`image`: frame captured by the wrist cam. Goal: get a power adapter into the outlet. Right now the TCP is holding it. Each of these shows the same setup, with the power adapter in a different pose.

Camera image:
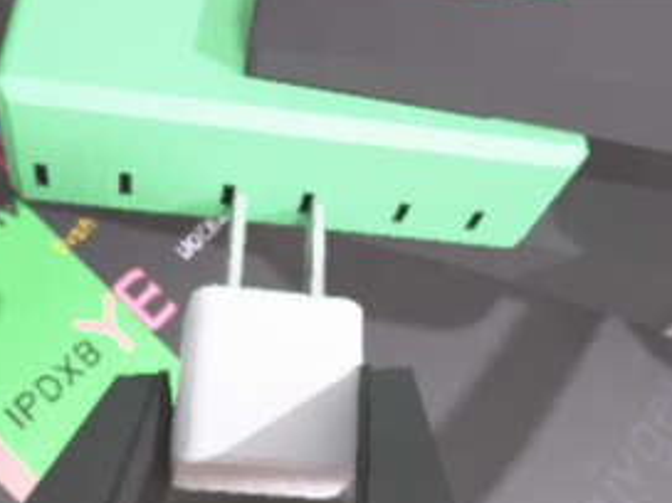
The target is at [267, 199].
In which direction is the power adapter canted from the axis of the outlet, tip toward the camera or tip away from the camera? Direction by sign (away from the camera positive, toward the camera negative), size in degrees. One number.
0
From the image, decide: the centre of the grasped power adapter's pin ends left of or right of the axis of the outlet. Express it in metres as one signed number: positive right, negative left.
0.0017
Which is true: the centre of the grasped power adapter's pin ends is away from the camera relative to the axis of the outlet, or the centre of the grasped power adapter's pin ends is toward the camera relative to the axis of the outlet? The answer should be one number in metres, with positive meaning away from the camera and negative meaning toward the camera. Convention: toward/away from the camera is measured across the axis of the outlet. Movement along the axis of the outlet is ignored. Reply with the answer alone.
0.0021
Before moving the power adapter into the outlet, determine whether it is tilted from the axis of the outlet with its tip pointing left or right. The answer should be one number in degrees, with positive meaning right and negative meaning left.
0
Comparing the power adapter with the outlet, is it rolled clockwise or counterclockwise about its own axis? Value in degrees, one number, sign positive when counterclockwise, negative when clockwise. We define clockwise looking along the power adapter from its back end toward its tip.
-3
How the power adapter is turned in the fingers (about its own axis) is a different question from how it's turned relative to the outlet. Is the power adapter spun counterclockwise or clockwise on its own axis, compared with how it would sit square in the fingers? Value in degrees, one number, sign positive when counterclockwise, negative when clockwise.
-18
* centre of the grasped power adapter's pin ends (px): [277, 206]

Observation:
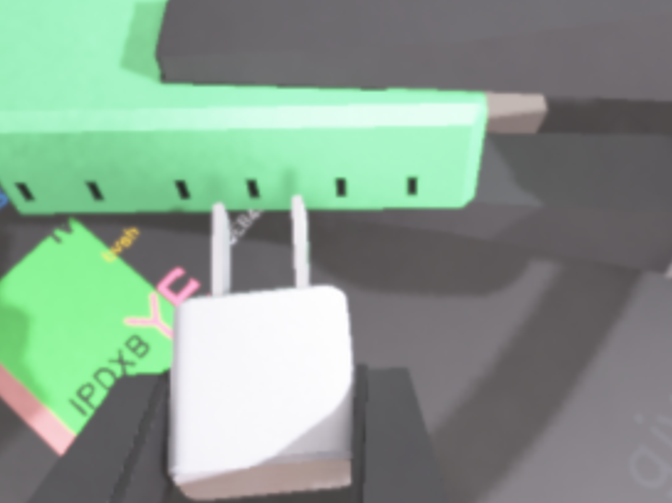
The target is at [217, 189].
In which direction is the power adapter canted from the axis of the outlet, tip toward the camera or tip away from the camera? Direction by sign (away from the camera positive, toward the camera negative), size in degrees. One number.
1
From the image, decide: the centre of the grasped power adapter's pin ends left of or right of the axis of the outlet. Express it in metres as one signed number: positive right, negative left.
0.0074
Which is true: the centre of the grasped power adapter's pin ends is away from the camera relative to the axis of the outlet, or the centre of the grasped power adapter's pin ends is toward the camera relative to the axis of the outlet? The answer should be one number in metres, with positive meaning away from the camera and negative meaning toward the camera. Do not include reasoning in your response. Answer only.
-0.0131
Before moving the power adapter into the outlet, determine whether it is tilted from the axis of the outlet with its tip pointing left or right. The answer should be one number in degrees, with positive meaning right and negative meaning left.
-4
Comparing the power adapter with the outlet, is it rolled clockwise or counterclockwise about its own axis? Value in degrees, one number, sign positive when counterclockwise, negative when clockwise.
1
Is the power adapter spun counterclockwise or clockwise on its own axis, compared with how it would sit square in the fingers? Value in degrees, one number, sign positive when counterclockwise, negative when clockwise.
0
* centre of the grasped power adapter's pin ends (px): [260, 208]

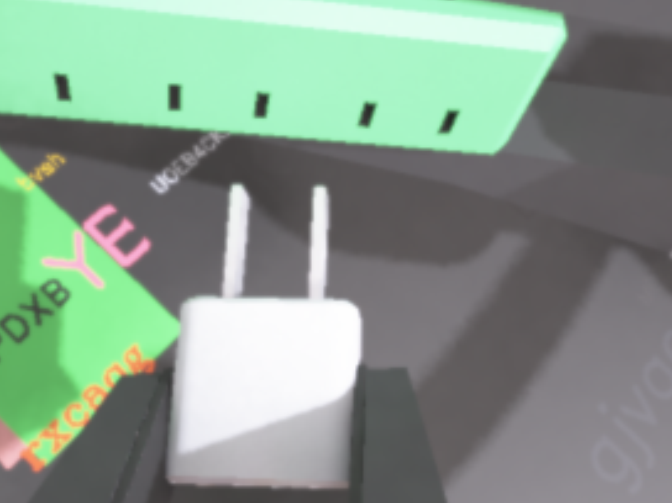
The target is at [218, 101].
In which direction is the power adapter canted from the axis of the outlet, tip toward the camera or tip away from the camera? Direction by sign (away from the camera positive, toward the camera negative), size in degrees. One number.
-12
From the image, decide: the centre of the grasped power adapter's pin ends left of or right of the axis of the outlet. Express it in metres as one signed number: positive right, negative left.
0.0102
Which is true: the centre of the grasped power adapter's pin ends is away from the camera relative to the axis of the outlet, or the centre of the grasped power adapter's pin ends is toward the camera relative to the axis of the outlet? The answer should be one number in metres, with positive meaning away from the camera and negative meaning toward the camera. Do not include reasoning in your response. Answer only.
0.0124
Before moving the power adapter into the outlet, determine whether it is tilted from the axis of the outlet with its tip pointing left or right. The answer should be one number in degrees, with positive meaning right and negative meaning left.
1
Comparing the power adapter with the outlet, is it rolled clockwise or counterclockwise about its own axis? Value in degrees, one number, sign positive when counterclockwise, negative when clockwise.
13
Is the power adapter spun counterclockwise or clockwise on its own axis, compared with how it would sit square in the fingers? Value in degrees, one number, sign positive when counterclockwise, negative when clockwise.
0
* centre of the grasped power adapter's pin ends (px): [281, 190]

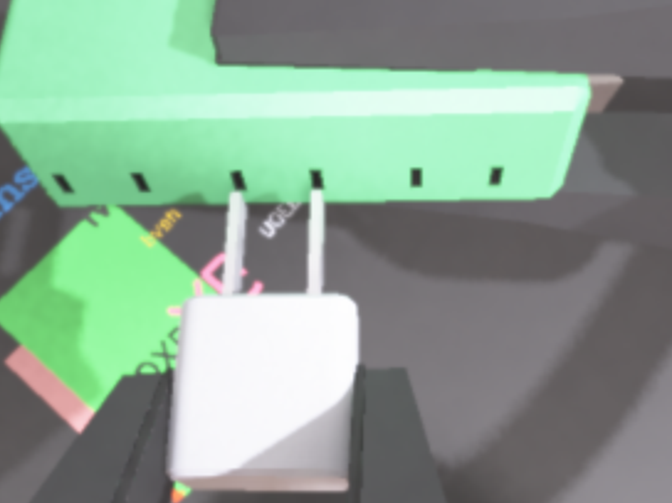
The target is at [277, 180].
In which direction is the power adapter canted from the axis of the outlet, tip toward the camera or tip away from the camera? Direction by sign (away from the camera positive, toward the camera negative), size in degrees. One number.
-3
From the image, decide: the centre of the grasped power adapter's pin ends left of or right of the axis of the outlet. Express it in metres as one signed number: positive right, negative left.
0.0002
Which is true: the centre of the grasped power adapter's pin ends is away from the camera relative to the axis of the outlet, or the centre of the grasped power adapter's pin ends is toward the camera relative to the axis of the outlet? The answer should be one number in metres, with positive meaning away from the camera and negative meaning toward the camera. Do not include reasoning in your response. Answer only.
0.0000
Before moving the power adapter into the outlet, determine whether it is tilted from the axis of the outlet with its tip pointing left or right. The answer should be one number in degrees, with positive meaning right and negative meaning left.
0
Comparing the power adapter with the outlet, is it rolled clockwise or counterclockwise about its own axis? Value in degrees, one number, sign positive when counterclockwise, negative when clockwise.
0
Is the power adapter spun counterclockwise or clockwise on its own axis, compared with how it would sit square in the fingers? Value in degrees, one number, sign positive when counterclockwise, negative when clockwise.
-1
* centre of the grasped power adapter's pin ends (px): [278, 197]

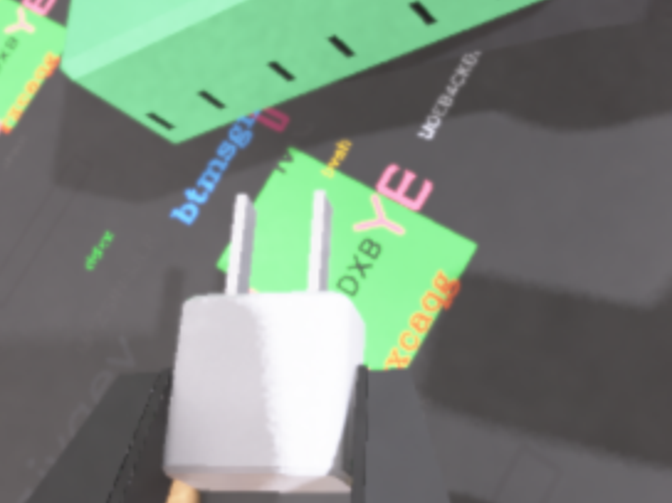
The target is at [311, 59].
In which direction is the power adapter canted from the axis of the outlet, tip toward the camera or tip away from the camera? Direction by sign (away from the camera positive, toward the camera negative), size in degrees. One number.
-3
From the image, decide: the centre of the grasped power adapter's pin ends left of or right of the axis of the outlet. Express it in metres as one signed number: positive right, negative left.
-0.0041
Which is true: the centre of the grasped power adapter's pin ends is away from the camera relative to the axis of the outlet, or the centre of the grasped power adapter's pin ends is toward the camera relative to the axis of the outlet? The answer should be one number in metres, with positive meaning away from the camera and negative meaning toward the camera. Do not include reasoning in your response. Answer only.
0.0012
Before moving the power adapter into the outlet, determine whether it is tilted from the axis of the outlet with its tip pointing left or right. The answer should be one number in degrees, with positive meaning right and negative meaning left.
4
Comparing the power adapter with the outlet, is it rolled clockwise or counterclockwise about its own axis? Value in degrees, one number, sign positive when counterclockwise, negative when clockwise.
-21
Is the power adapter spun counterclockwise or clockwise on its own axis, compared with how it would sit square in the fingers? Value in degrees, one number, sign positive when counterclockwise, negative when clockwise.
9
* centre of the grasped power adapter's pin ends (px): [285, 199]

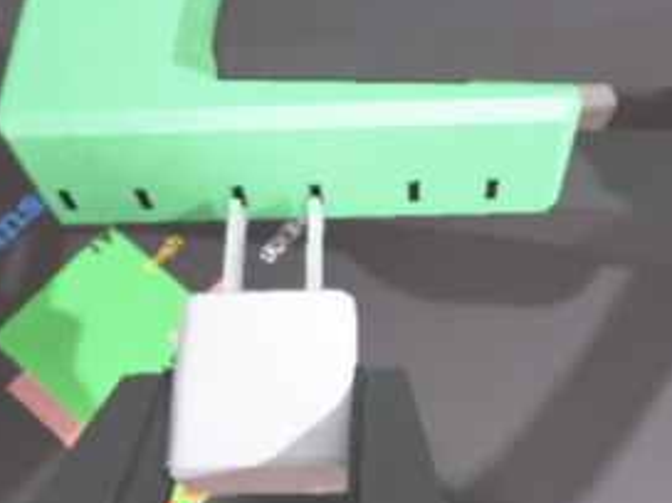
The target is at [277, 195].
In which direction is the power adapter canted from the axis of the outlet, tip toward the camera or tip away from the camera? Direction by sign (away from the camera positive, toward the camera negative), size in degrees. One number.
0
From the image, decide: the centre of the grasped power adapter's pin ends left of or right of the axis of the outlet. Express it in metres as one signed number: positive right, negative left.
0.0000
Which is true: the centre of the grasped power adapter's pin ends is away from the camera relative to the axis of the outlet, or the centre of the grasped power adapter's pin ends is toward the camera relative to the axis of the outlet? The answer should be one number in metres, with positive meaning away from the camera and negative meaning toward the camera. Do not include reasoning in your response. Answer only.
0.0000
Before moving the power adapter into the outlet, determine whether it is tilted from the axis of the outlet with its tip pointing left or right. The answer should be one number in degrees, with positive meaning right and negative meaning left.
0
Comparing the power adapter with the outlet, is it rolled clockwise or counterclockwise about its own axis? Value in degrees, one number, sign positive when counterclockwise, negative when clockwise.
0
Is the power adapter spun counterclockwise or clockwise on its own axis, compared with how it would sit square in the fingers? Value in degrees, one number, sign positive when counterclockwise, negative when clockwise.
0
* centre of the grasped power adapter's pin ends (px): [277, 206]

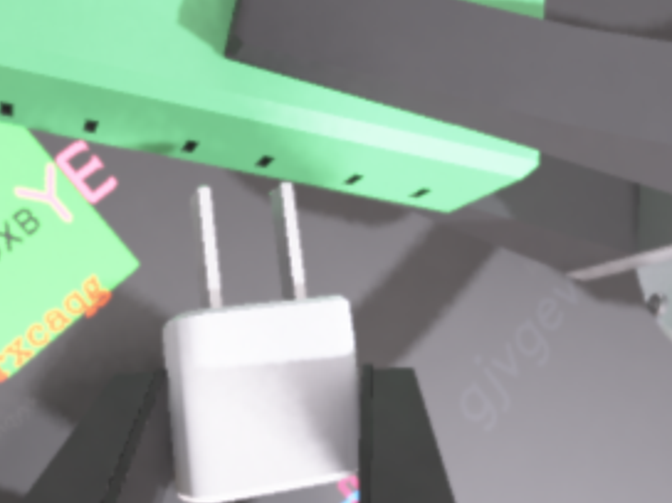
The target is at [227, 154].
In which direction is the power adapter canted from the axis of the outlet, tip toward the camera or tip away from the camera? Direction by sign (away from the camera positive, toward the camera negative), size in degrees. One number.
-1
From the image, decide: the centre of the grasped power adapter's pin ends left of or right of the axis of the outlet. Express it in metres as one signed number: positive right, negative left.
0.0028
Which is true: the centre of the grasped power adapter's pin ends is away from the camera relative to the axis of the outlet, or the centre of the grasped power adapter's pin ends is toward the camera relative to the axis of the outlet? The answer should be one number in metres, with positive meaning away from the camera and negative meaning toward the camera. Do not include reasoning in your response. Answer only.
-0.0105
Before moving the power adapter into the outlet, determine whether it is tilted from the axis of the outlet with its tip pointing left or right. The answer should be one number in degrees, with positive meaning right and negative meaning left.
-14
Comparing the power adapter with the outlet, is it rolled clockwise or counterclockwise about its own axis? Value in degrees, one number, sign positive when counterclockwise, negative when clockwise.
-1
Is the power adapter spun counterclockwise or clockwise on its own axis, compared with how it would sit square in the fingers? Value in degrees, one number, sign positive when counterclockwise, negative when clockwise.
-24
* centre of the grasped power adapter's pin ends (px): [240, 188]

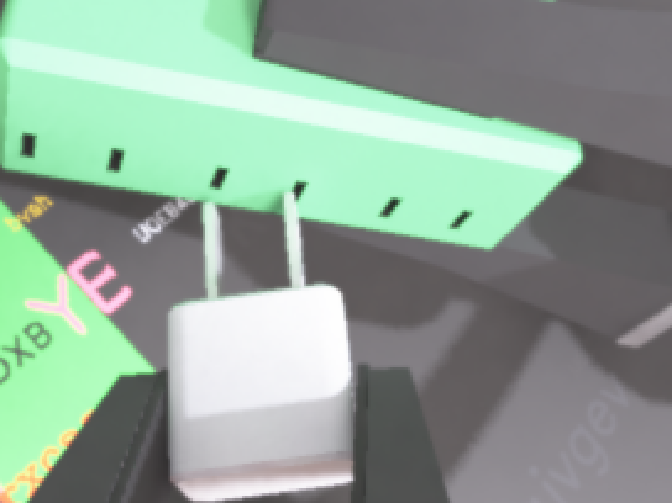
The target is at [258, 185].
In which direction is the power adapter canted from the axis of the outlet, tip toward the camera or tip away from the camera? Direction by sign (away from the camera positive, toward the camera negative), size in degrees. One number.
-1
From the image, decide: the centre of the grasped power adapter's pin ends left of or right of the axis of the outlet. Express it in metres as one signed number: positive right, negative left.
-0.0010
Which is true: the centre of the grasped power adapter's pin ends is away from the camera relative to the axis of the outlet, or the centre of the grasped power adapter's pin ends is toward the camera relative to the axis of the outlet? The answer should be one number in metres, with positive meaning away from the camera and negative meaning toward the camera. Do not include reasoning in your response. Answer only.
0.0046
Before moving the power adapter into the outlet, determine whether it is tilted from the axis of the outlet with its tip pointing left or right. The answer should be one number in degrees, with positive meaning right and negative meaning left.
-7
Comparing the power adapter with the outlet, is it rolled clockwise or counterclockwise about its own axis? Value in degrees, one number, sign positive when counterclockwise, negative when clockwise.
22
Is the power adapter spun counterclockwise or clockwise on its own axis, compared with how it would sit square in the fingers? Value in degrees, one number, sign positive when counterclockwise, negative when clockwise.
0
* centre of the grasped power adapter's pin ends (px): [251, 204]
